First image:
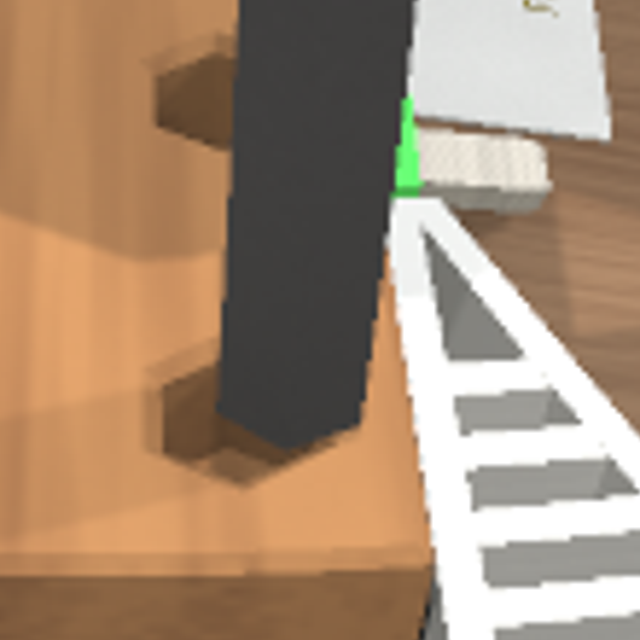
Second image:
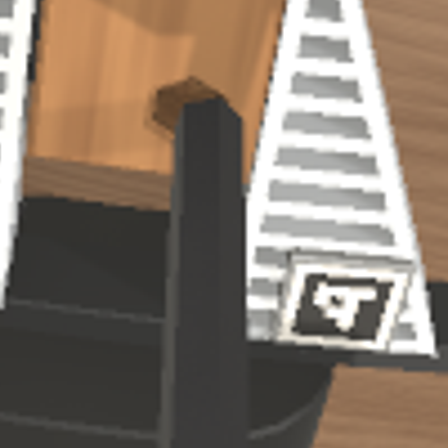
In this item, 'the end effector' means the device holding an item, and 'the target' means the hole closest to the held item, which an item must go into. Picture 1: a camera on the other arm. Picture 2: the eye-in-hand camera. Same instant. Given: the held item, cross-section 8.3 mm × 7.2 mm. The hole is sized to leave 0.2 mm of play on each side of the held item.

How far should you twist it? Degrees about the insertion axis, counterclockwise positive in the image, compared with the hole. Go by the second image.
+9.4
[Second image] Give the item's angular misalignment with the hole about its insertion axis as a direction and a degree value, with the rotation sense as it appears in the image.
clockwise 9.4 deg
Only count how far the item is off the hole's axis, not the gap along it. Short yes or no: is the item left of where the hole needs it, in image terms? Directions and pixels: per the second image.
No
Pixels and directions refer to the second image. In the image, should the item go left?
Yes
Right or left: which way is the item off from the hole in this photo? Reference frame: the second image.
It's off to the right.
